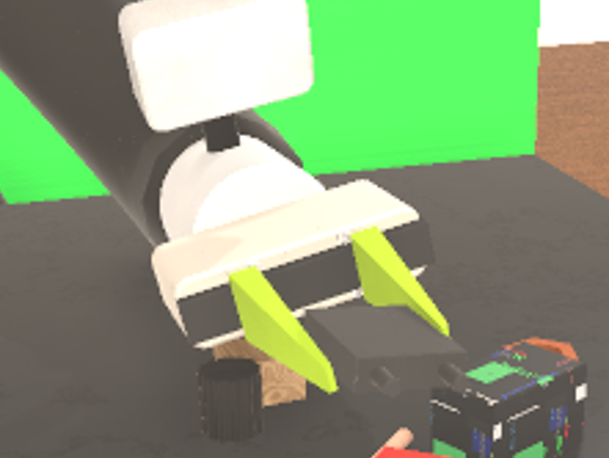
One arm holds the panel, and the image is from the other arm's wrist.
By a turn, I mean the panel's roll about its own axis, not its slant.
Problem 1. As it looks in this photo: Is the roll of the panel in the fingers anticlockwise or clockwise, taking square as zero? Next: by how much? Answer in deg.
clockwise, 17.6°
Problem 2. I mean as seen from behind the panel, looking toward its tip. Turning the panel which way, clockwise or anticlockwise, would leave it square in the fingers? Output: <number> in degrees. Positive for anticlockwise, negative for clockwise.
-17.6
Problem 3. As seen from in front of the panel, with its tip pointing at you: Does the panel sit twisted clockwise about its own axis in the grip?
yes
